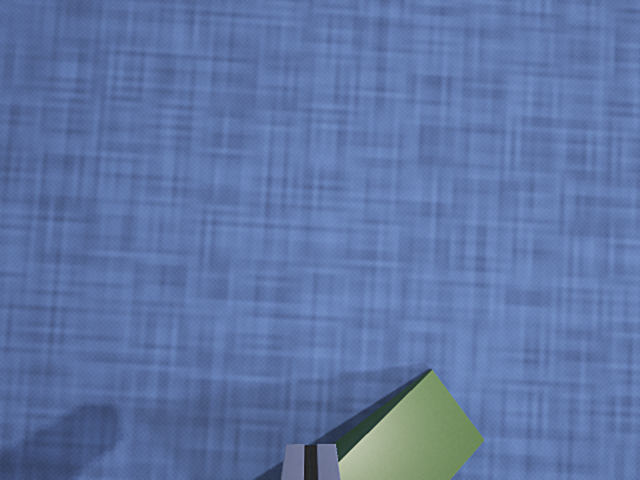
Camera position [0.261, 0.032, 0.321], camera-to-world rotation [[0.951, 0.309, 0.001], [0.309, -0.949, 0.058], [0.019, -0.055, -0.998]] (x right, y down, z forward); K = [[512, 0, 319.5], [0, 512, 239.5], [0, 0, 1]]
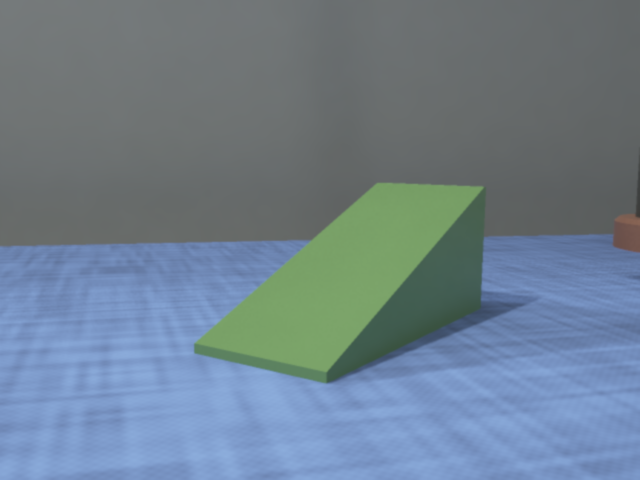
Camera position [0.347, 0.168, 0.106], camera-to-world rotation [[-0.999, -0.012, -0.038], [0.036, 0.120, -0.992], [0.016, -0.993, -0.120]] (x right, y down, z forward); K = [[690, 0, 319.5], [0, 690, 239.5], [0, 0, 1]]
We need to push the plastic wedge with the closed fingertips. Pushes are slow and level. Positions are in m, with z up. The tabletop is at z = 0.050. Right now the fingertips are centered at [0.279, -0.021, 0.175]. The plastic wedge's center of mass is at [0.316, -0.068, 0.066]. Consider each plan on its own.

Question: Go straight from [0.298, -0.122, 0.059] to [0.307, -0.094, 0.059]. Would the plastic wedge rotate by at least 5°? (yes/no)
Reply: no

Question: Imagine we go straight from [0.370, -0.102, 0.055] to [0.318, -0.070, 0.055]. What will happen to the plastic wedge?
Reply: It slides along with almost no turn.

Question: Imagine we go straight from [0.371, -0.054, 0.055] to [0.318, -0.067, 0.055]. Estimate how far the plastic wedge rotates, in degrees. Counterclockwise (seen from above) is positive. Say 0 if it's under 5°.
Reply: 25

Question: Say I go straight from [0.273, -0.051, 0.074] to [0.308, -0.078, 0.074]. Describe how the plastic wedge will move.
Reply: It slides, and turns counterclockwise by about 30° (seen from above).

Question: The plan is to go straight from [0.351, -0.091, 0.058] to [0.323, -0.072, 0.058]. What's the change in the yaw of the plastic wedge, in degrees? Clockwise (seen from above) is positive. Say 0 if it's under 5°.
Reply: 0

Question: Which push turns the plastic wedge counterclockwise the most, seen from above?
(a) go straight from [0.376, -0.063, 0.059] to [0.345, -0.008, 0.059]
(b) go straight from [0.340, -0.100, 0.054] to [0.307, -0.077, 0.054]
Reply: (a)

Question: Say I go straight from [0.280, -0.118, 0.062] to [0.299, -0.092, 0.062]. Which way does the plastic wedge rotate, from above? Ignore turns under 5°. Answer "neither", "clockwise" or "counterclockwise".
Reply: neither
